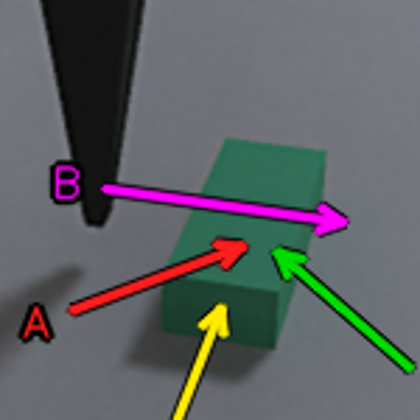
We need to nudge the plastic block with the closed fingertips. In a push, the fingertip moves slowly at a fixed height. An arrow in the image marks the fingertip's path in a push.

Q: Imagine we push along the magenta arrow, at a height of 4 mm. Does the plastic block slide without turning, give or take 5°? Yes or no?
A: No

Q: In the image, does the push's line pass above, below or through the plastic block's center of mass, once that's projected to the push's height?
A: Above it

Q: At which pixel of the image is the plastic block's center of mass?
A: (248, 236)

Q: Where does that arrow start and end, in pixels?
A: From (105, 188) to (342, 222)
